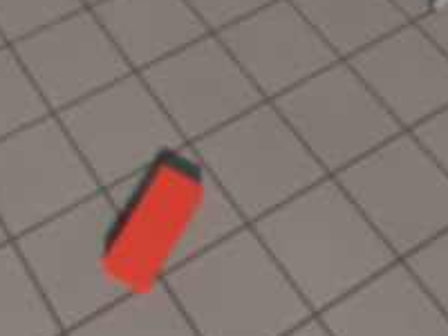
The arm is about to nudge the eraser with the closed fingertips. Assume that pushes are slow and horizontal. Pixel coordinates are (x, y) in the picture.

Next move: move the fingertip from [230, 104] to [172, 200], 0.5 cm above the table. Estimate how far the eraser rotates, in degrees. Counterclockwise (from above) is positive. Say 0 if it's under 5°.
0
